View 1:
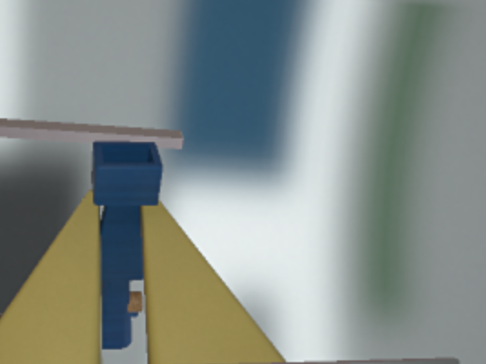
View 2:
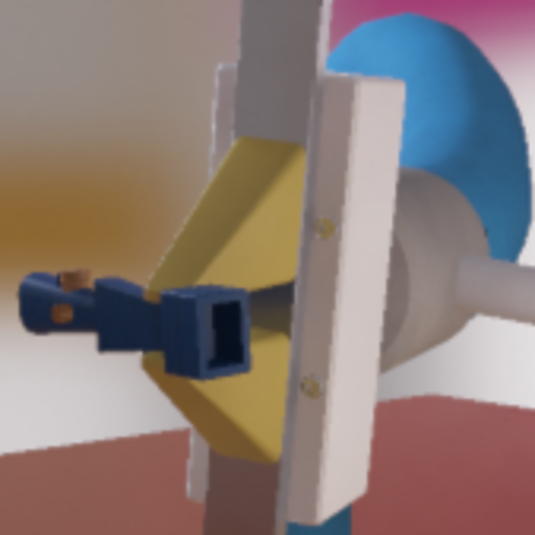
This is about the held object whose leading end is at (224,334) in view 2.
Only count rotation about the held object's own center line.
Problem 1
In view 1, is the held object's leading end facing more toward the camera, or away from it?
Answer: toward
